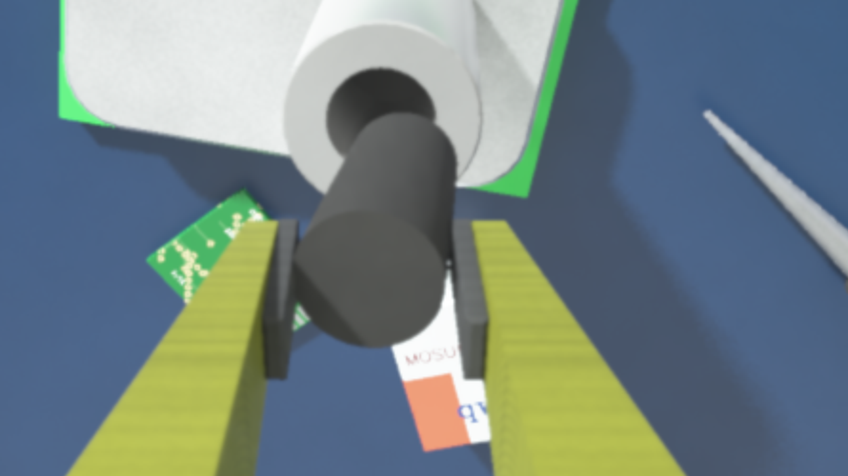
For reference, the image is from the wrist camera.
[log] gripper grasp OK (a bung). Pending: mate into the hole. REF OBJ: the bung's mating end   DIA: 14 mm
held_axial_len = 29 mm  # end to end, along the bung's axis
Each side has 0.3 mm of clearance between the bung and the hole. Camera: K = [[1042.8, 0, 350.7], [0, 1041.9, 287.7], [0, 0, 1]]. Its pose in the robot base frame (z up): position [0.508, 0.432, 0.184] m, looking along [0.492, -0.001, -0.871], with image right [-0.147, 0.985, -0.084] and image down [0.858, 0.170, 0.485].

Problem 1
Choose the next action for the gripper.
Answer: Tilt the bung's rear end 4° right, pivoting on its tip. Shift the bung 3.5 mm left. Then slide it straight in.

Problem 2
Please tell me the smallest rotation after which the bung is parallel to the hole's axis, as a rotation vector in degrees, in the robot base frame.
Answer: [-4, -1, 0]

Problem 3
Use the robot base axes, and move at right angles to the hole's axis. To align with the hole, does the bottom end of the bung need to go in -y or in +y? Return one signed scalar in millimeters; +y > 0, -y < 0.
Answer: -3.5

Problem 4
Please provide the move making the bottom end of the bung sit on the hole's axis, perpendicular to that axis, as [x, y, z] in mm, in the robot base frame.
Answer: [0.4, -3.5, 0.0]

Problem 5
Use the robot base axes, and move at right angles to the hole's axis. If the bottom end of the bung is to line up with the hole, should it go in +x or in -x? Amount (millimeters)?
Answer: +x, 0.4 mm
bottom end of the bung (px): (403,164)
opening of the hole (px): (381,121)
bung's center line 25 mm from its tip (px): (374,261)
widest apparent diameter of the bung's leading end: 108 px
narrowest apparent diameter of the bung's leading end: 99 px
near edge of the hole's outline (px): (388,67)
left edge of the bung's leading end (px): (350,155)
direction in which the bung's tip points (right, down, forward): [0.16, -0.48, 0.86]
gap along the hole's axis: 14.1 mm
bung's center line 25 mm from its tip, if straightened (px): (393,261)
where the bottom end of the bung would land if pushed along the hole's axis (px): (408,123)
